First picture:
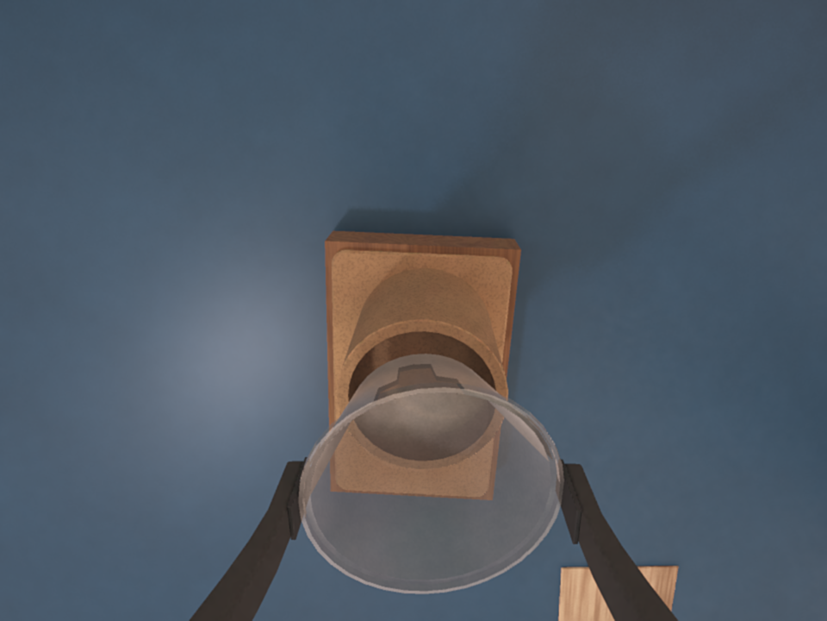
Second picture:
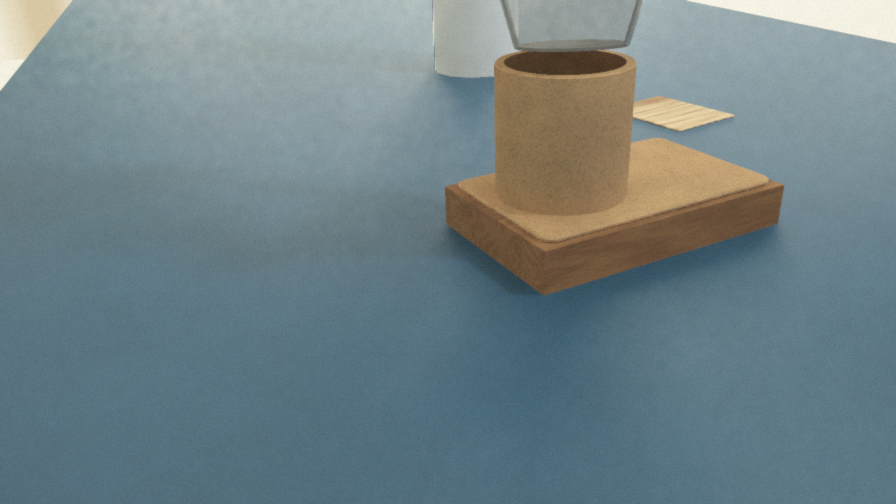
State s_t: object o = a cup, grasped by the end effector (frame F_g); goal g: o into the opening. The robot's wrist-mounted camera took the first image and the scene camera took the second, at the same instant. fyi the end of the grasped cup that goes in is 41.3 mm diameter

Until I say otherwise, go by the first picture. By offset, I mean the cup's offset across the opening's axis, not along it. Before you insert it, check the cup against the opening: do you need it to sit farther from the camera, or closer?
Closer
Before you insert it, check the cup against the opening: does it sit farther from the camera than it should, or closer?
Farther
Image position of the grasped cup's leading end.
(421, 416)
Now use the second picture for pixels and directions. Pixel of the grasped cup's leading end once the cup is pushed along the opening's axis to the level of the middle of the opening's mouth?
(570, 60)
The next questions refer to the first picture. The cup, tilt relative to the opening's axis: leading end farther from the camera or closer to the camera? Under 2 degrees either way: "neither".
Closer
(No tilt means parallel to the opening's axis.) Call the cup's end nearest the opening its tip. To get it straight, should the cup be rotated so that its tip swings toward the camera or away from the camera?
Away from the camera
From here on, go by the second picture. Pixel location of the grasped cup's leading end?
(571, 46)
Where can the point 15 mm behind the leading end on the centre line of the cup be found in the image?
(571, 2)
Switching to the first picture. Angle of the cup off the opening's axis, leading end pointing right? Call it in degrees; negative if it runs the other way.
-6
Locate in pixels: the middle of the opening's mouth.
(421, 399)
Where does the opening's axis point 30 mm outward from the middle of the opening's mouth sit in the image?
(419, 463)
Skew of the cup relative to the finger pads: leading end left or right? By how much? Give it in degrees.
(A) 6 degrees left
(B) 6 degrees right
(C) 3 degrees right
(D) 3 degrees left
A
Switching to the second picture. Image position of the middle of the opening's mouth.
(564, 61)
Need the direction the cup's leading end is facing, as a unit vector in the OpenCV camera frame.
[0.04, 0.94, 0.33]
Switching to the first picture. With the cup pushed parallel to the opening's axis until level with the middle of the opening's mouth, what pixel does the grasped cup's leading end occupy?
(421, 407)
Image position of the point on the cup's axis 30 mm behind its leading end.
(431, 490)
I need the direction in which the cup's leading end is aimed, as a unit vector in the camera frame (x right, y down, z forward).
[-0.07, -0.40, 0.91]
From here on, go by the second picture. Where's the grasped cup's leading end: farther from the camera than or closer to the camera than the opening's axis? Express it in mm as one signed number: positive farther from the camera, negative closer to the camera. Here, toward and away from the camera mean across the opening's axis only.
2
